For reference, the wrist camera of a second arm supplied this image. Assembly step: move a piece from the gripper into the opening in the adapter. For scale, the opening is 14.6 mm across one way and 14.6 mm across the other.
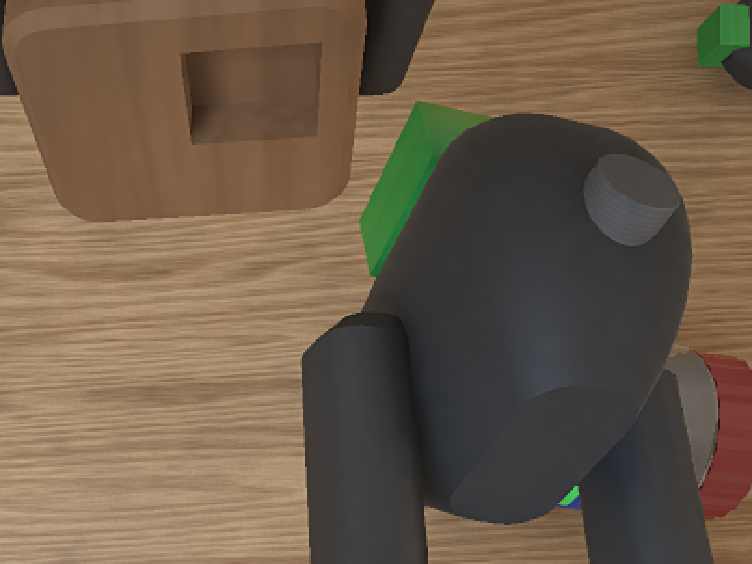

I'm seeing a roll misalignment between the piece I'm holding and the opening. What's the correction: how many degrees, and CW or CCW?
19° CCW
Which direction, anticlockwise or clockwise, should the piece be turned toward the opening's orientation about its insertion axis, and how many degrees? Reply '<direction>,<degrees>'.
anticlockwise,19
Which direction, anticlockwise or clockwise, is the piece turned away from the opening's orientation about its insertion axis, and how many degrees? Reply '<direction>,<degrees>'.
clockwise,19
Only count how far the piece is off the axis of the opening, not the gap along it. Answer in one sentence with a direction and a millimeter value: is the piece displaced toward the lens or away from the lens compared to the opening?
It is displaced 7.6 mm toward the lens.
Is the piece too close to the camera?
Yes.
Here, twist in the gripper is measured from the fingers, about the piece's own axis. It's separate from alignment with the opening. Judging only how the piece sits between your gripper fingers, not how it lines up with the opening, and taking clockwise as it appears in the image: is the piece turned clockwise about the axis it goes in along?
No
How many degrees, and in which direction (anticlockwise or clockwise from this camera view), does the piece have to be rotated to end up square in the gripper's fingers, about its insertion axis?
2°, clockwise
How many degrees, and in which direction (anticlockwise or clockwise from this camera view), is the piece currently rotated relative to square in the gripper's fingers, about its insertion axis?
2°, anticlockwise
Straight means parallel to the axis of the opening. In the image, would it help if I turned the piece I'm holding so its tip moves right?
Yes
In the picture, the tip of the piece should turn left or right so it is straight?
right
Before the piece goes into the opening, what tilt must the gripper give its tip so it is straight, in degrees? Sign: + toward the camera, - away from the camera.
+18°
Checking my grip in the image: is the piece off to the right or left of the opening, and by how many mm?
Right, 18.8 mm
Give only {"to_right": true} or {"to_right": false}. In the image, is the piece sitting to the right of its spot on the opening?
{"to_right": true}
